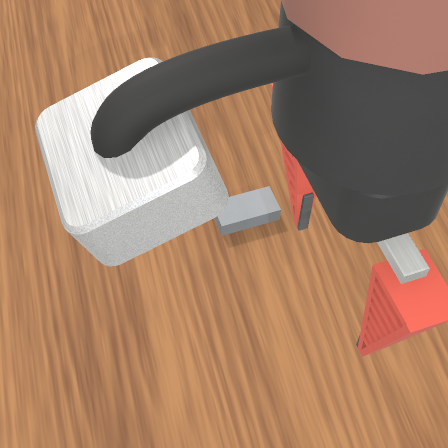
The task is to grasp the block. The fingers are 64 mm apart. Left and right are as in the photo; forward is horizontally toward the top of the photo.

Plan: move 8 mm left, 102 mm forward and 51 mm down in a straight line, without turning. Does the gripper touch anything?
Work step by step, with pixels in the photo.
Path of the gripper's tip: (330, 283) to (291, 181)
Height above the table: 99 mm to 48 mm
Nothing is in the way.
Answer: No
